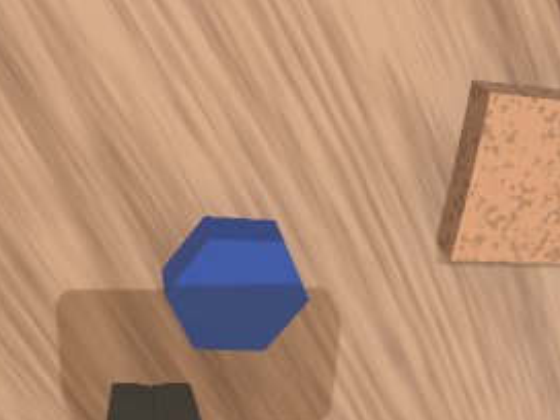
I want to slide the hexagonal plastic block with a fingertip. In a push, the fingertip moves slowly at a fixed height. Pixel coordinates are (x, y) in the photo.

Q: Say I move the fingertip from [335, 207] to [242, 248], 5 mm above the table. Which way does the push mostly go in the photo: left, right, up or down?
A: left

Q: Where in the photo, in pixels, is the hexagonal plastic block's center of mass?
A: [234, 285]

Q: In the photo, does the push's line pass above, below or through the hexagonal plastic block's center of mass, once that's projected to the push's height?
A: Above it

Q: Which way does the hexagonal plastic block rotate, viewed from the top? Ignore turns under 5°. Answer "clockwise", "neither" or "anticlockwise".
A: anticlockwise
